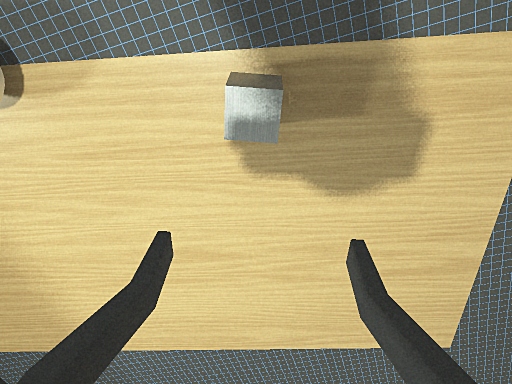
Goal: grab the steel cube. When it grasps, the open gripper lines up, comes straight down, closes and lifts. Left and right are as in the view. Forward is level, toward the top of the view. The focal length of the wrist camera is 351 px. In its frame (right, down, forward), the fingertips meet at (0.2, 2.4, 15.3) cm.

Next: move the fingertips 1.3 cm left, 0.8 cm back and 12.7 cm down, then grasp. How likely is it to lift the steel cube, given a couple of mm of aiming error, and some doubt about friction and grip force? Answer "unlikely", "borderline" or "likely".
unlikely

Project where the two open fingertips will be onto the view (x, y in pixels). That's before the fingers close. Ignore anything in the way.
(196, 142) and (297, 146)
